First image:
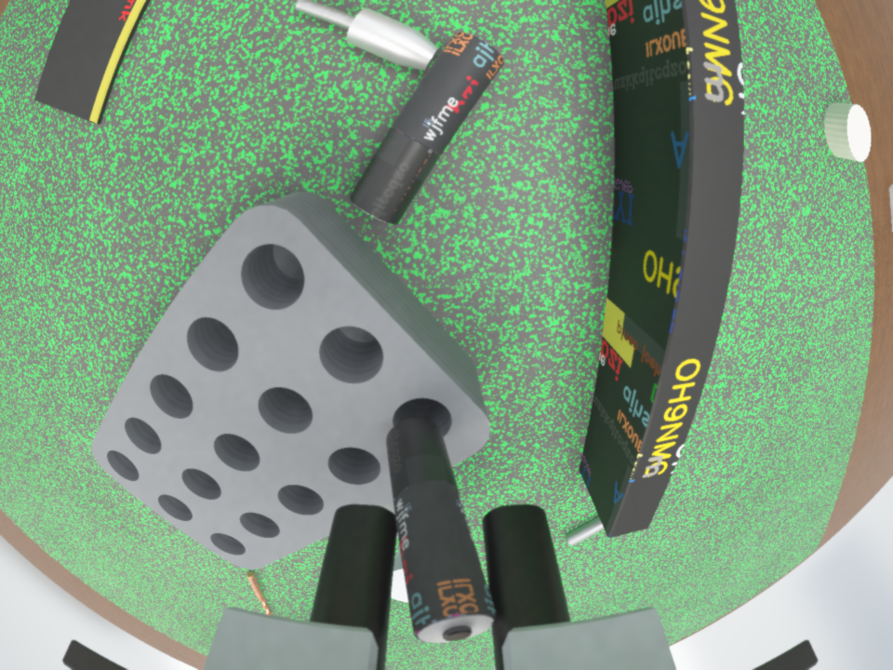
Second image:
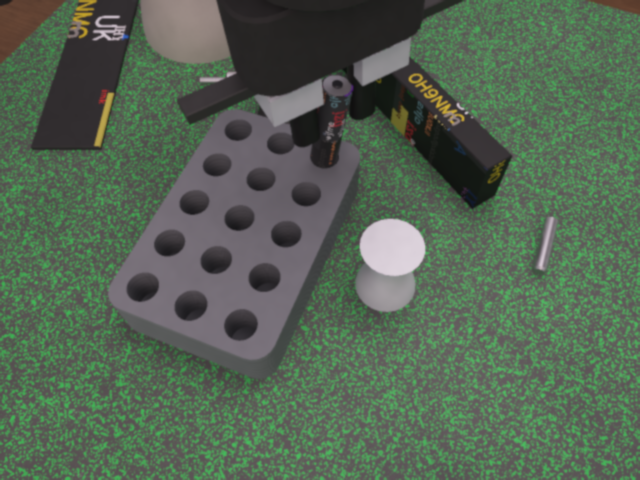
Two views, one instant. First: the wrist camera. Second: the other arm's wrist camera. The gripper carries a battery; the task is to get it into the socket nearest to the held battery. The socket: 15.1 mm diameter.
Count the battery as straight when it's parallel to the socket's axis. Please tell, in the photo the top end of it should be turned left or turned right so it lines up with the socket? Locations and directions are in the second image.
left
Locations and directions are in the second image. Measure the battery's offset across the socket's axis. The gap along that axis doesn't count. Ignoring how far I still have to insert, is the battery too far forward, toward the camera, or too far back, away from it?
It's too far forward.
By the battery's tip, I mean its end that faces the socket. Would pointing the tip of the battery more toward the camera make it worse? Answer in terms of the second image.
Yes
